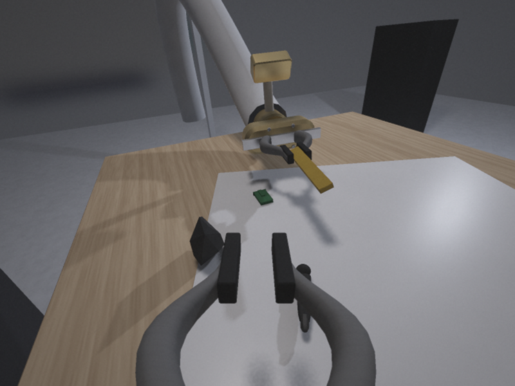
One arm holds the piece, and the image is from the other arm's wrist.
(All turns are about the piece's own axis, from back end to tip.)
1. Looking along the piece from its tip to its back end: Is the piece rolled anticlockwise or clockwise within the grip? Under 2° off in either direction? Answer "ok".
Anticlockwise
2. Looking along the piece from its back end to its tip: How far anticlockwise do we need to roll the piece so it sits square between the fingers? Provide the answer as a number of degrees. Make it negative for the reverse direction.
19
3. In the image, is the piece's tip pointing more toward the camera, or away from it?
Toward
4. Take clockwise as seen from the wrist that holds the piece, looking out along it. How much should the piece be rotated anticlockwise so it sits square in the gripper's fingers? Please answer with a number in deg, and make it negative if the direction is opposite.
19
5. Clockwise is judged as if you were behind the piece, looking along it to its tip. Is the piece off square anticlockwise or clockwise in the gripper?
Clockwise
